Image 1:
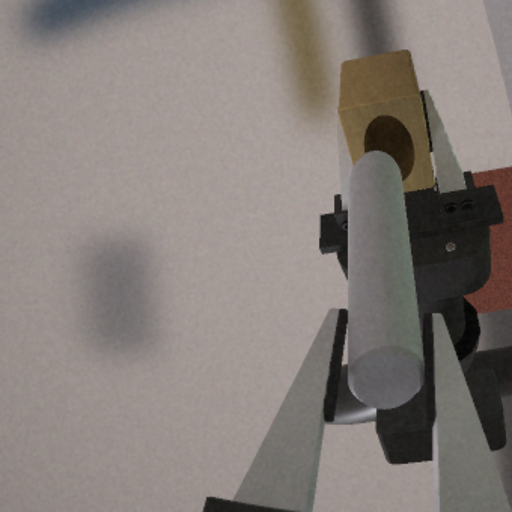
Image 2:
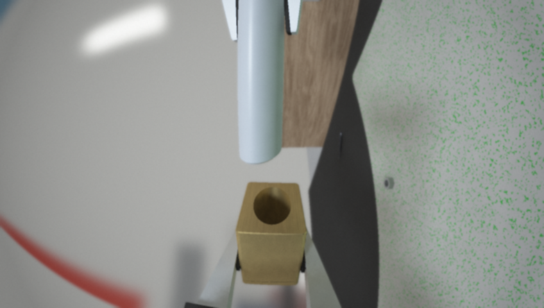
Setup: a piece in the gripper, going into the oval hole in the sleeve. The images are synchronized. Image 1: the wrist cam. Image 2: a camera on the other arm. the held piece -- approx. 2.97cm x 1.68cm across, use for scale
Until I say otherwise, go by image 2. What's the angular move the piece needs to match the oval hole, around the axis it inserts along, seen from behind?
12 degrees counterclockwise
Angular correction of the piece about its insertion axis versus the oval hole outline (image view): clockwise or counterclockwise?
counterclockwise
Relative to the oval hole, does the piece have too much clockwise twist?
Yes.
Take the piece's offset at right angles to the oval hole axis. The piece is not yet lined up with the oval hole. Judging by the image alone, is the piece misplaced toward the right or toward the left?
Toward the left
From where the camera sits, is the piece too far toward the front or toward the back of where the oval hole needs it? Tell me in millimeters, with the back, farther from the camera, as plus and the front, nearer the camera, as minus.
+4.7 mm
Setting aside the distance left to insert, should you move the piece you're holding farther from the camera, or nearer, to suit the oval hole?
Nearer
